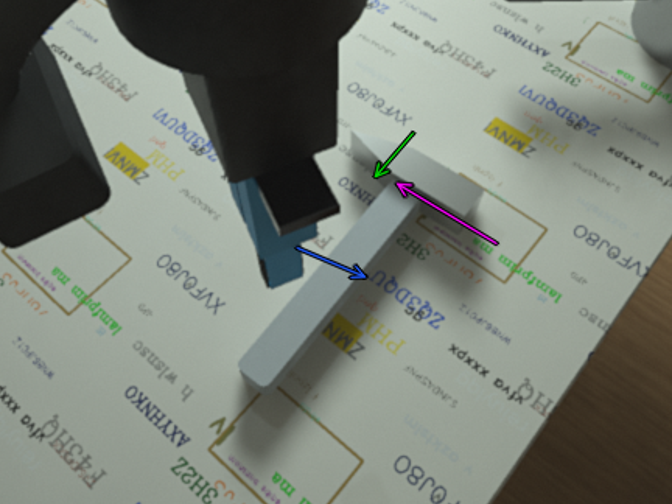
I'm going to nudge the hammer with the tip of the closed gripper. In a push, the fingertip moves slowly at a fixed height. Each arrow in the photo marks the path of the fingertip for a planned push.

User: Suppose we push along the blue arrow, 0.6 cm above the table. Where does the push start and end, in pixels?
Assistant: From (296, 247) to (364, 276)

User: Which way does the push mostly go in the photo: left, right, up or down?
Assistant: right

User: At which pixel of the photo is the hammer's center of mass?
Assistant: (413, 191)

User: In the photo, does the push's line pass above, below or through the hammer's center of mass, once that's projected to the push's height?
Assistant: Below it

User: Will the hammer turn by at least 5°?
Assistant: Yes
